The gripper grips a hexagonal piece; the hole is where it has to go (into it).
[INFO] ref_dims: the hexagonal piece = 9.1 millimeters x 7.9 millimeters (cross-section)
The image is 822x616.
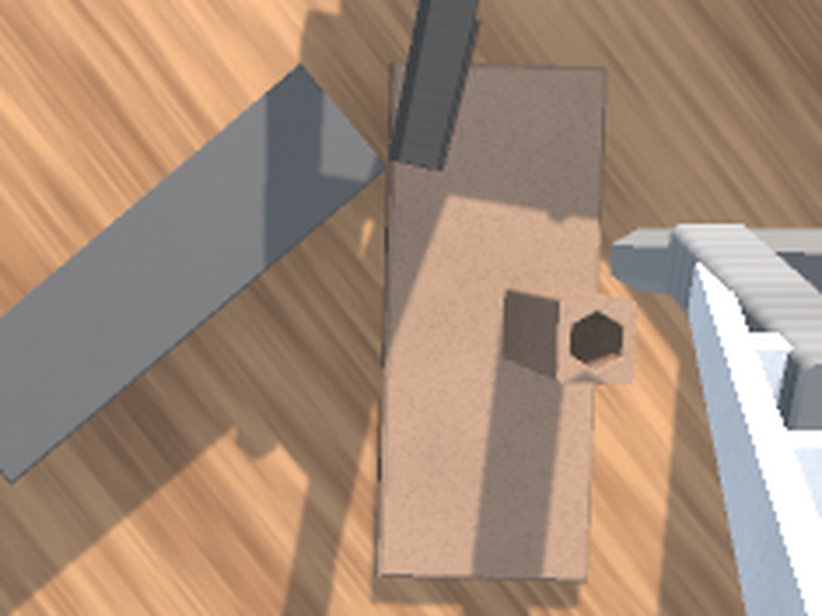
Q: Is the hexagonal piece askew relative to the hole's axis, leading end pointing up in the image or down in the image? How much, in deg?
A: 0°
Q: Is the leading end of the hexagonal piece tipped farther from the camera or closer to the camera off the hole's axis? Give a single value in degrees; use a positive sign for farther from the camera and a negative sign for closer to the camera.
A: 0
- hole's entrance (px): (596, 341)
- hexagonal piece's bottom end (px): (636, 260)
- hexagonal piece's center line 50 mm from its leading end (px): (791, 271)
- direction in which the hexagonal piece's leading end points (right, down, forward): [0.00, -0.04, 1.00]
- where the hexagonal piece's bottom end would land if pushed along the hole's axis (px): (602, 257)
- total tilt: 0°
